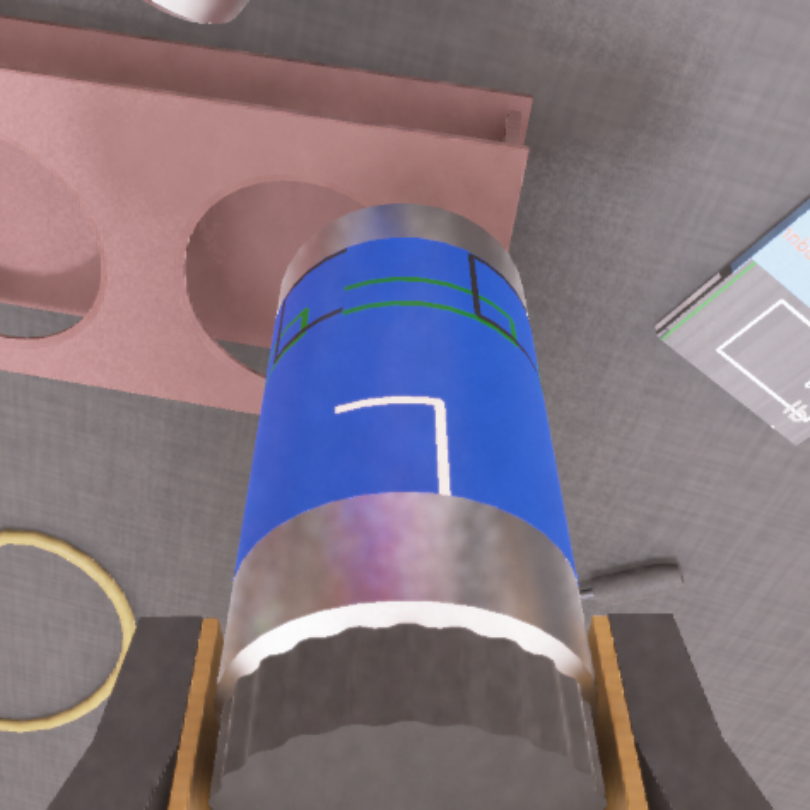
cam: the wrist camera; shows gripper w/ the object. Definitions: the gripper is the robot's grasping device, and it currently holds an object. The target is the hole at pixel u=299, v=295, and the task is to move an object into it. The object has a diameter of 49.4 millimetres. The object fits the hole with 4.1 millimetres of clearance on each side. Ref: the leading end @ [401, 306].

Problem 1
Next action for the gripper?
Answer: Tilt the object's back end 9° to the left, pivoting on its leading end. Shift the object 0.022 m to the left and 0.023 m further from the camera. Then push it straight in.
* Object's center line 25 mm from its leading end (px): [402, 386]
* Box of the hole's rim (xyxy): [182, 183, 418, 391]
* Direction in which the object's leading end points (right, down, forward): [0.01, -0.66, 0.75]
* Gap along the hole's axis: 0.025 m
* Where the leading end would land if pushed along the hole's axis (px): [416, 247]
